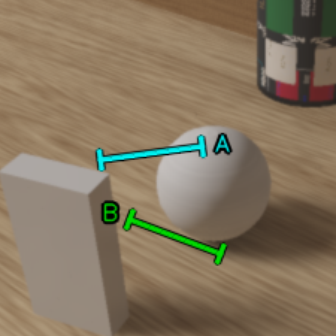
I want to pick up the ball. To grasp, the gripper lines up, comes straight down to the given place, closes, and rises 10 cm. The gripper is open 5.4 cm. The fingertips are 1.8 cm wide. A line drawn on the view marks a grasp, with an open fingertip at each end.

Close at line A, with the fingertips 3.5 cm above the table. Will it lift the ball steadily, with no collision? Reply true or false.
false
